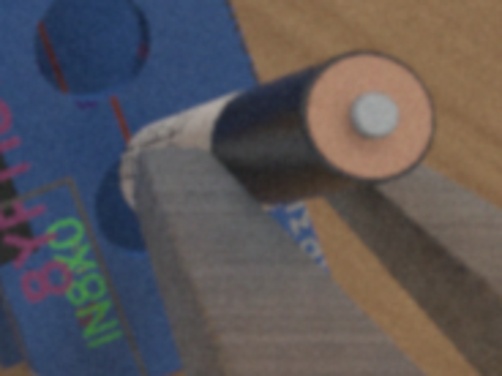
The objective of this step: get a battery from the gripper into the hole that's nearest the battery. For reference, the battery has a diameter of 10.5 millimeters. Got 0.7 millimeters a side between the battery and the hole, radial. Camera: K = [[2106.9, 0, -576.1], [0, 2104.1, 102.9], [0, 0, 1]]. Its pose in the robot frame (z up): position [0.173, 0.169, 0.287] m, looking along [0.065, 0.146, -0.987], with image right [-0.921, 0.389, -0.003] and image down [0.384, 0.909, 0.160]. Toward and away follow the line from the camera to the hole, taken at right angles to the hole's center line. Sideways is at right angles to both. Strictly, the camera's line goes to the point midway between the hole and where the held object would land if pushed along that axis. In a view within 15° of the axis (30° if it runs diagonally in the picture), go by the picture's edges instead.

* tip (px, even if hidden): (172, 175)
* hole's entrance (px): (152, 203)
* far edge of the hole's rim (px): (200, 231)
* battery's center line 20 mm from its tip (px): (250, 151)
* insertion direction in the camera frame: [0.00, -0.16, 0.99]
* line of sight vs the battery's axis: 20 degrees
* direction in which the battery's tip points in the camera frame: [0.01, 0.14, 0.99]
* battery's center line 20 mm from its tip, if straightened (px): (251, 218)

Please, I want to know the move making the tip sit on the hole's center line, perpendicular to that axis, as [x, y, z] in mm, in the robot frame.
[0.4, 5.1, 0.0]

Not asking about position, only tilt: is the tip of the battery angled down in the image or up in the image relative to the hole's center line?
down

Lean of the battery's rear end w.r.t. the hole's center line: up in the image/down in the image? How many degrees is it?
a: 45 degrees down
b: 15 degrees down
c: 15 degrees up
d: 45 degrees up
c

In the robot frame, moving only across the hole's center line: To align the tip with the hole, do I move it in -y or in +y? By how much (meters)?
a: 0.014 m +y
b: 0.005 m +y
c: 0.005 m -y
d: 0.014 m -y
b

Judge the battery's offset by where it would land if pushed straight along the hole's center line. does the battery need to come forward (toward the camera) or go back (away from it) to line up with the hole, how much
back, 4 mm

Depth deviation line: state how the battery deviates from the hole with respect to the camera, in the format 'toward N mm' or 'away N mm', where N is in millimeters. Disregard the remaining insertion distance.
toward 4 mm

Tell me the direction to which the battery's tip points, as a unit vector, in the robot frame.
[0.11, 0.27, -0.96]

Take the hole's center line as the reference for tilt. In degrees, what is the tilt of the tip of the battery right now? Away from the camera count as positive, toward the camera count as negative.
+9°

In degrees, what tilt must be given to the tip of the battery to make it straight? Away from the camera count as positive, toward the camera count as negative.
-9°
